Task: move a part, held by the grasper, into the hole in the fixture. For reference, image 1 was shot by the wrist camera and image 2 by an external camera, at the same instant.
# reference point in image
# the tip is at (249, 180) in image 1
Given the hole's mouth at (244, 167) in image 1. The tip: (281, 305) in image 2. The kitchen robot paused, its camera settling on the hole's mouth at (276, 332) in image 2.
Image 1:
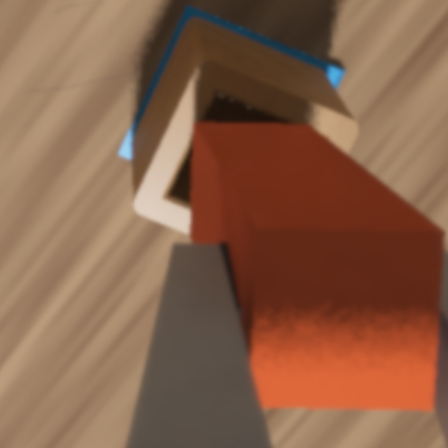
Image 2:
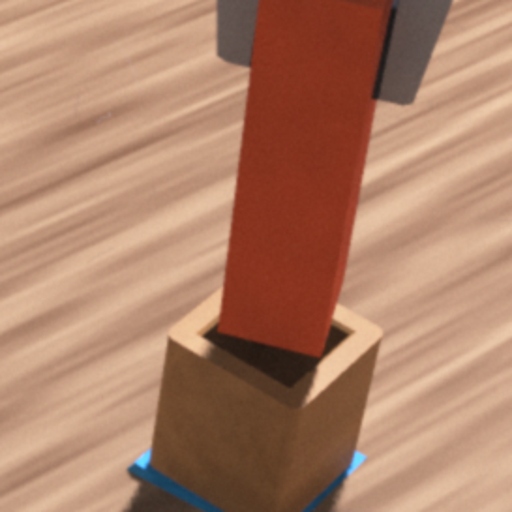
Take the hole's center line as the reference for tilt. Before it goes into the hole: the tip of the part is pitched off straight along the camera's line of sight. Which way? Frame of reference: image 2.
Away from the lens
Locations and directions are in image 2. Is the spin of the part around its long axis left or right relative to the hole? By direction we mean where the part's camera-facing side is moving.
right
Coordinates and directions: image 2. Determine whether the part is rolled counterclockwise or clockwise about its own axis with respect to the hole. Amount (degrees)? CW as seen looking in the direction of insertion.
22.2° counterclockwise
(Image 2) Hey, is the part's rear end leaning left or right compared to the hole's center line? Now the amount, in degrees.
1.3° left
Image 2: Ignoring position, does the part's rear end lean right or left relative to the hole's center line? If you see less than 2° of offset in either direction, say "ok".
ok
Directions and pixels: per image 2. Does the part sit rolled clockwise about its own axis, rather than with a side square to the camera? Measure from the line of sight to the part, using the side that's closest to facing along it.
yes
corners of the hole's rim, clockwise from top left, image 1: (216, 93), (324, 138), (271, 239), (167, 196)
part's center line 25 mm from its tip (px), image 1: (270, 211)
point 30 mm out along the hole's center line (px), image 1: (265, 236)
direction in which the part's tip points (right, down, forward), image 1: [0.02, -0.19, 0.98]
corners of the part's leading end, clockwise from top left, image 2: (243, 255), (343, 280), (320, 357), (217, 331)
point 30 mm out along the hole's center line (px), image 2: (302, 198)
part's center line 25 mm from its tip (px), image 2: (296, 208)
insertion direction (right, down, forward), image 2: [-0.12, 0.77, 0.63]
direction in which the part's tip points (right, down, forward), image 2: [-0.07, 0.66, 0.75]
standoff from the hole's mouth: 0.0063 m
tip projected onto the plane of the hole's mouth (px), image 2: (276, 332)
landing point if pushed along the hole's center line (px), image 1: (245, 167)
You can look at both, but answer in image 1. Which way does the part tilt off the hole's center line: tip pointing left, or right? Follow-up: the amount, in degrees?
3.6° left
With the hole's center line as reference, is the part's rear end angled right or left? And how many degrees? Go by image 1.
3.6° right
